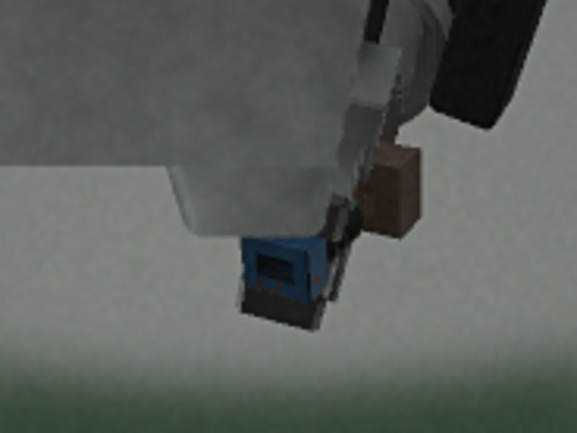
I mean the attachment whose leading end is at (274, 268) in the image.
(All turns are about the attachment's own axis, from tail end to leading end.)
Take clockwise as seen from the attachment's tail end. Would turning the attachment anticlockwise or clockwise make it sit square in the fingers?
anticlockwise

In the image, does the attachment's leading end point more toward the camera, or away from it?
toward

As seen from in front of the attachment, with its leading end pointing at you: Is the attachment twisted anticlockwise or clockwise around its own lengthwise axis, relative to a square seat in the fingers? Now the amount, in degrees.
anticlockwise, 15.7 degrees

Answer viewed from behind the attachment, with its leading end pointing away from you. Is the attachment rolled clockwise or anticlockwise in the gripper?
clockwise
